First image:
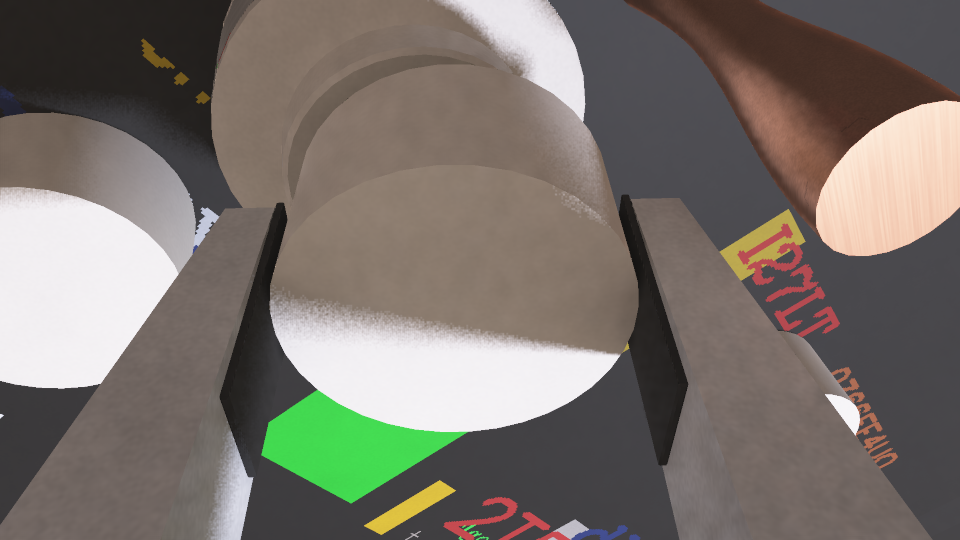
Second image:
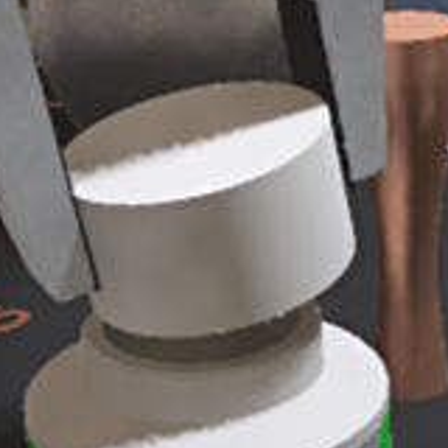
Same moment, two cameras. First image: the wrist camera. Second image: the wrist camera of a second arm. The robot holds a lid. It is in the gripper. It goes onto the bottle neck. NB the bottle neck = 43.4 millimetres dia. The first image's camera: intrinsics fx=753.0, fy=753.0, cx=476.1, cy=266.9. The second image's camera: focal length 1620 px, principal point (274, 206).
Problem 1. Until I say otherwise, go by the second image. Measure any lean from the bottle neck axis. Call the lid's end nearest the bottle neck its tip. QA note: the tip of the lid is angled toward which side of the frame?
Right
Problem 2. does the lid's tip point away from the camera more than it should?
yes
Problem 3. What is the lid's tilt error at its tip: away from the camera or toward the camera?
The tip is off by 4.0° away from the camera.
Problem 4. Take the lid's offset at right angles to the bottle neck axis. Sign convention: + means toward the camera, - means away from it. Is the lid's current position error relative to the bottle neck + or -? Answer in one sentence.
The error is -.
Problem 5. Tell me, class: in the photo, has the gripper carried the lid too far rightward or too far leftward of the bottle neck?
It has carried it too far rightward.
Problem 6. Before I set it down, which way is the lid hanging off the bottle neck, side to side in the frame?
Right
